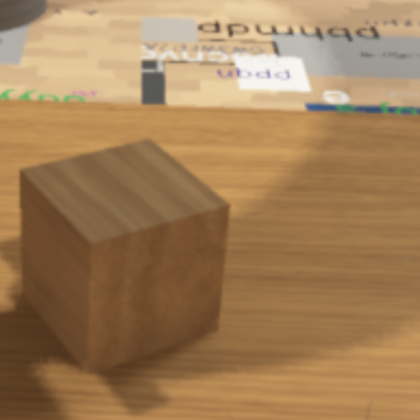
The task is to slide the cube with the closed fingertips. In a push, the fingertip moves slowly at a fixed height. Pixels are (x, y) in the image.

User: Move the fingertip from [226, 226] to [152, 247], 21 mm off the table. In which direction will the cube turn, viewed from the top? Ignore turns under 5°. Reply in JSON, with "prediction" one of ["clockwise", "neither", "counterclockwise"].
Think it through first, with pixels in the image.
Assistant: In the image, it goes mostly left.
The center of mass is at [120, 251]. Projected to the push's height, it's at [119, 257].
The push's line passes through the center of mass.
Pushing left, through the center of mass, slides it with almost no turn.
Answer: {"prediction": "neither"}
